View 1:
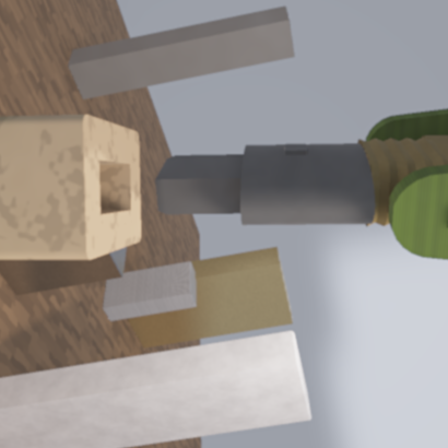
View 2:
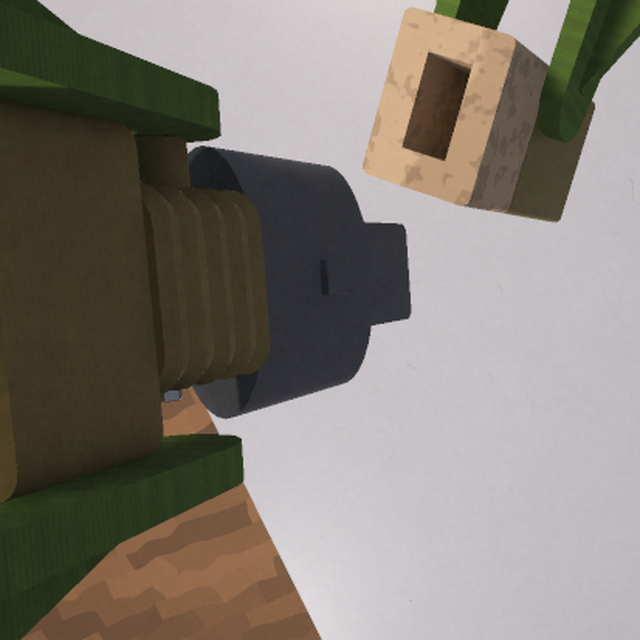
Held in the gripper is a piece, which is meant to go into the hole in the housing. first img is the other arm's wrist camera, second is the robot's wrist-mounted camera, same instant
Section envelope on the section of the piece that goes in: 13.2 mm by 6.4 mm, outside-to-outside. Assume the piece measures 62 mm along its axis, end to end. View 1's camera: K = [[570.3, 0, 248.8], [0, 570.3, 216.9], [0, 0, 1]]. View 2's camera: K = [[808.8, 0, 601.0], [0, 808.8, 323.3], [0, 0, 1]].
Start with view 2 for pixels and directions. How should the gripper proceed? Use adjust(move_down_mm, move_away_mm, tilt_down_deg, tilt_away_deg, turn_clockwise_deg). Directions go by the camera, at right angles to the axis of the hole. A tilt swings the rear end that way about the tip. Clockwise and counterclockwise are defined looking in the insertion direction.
adjust(-24.0, -2.3, -2, 0, 21)
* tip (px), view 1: (162, 183)
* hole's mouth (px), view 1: (116, 187)
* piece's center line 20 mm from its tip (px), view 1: (273, 182)
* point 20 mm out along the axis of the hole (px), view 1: (261, 185)
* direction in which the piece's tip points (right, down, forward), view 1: [-1.00, 0.01, 0.05]
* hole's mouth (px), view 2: (436, 106)
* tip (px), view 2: (390, 271)
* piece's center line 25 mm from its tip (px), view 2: (280, 279)
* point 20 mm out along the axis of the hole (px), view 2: (361, 73)
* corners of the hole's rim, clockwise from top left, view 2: (428, 51), (472, 64), (444, 161), (401, 147)
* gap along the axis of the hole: 0.9 mm
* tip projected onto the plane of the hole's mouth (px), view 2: (393, 271)
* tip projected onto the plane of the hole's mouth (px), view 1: (157, 183)
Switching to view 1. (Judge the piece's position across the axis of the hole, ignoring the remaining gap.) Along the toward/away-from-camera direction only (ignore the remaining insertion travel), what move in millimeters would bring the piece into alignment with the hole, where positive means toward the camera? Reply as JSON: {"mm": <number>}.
{"mm": 24.1}
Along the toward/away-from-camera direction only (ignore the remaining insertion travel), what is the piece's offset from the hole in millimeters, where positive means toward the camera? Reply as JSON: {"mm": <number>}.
{"mm": -24.1}
